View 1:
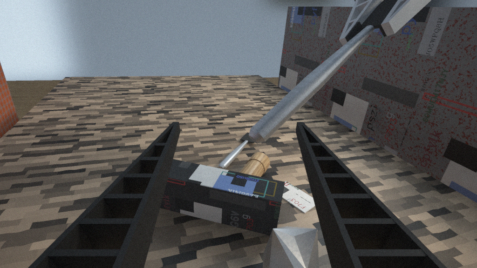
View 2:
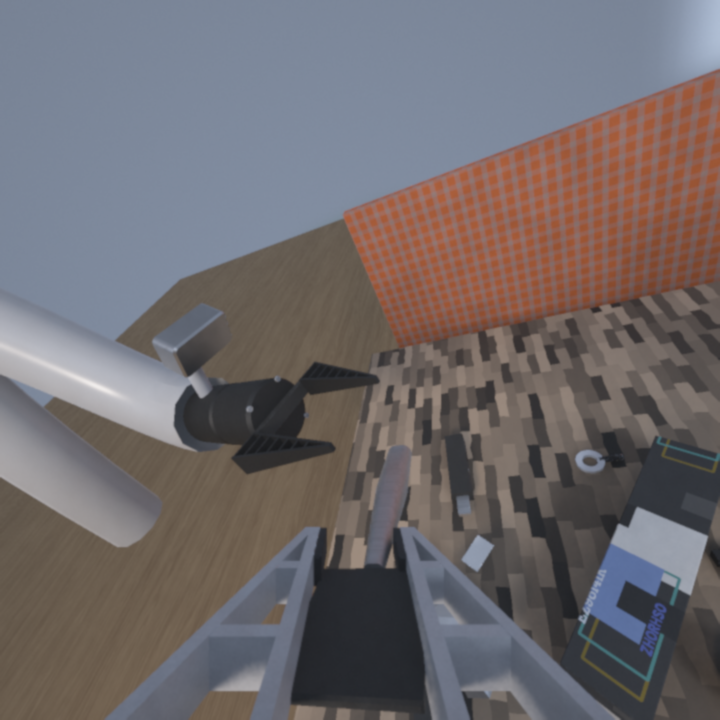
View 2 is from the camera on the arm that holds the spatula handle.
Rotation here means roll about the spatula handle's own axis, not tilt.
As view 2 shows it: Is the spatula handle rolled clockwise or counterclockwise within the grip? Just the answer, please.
Counterclockwise

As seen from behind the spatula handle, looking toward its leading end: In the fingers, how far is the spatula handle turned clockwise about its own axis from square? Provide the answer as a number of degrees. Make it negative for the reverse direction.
-7

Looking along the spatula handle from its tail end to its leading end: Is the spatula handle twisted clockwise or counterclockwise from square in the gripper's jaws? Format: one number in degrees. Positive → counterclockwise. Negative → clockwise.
7
